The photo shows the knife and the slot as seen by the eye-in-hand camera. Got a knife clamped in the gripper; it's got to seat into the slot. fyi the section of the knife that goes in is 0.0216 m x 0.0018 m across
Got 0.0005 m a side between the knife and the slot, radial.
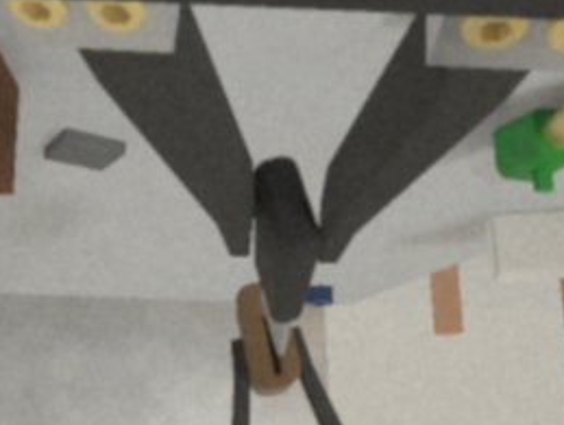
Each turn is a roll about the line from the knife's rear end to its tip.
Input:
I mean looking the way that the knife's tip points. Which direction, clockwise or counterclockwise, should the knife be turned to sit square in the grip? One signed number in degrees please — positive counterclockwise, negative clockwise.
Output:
-20.9
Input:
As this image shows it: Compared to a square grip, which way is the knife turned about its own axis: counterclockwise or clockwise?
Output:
Counterclockwise
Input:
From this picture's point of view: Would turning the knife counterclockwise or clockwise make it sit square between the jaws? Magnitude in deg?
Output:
20.9° clockwise
